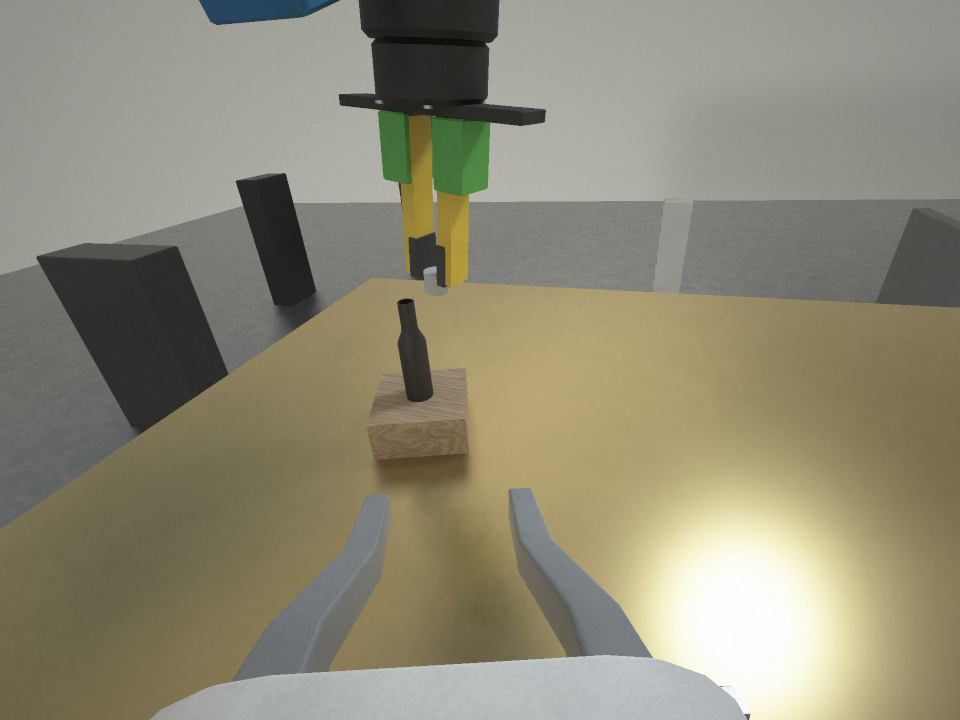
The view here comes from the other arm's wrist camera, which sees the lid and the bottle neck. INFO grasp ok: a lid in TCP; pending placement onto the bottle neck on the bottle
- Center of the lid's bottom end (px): [436, 291]
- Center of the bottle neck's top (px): [405, 301]
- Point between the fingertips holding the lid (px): [436, 277]
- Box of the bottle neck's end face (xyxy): [396, 298, 413, 304]
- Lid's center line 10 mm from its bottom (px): [436, 277]
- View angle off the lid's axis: 65.2°
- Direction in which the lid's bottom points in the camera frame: [-0.03, 0.83, 0.55]
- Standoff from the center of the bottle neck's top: 2.1 mm
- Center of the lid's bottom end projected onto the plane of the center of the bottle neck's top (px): [437, 294]
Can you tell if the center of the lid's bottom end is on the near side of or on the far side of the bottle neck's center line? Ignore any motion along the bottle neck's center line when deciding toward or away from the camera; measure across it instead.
Far side
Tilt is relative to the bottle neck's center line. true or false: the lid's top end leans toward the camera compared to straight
true
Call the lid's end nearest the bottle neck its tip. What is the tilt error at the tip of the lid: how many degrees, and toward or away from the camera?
4.5° away from the camera
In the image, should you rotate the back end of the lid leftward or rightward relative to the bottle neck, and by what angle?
Leftward, 4.7°
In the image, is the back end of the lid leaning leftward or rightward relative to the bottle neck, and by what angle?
Rightward, 4.7°
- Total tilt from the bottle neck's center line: 6.6°
